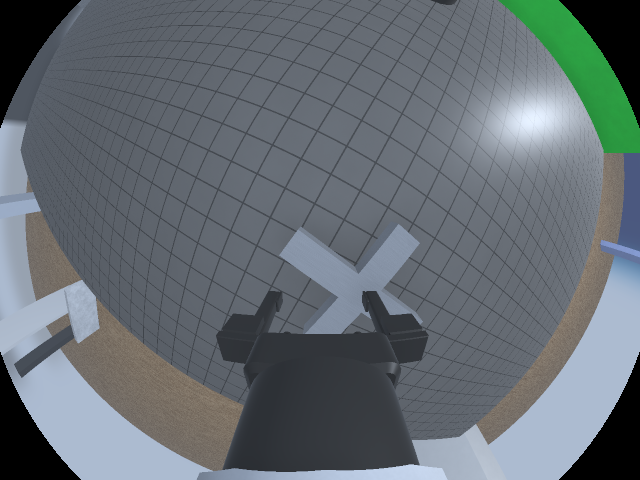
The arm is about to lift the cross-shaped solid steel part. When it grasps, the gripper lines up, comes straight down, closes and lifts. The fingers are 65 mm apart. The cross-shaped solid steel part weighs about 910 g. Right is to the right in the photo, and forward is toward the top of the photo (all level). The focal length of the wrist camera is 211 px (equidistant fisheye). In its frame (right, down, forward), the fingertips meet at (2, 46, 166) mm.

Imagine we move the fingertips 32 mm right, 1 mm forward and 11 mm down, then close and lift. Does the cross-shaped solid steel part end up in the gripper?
Yes

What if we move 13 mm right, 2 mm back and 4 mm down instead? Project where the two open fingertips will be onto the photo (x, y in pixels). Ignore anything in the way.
(299, 296) and (376, 295)
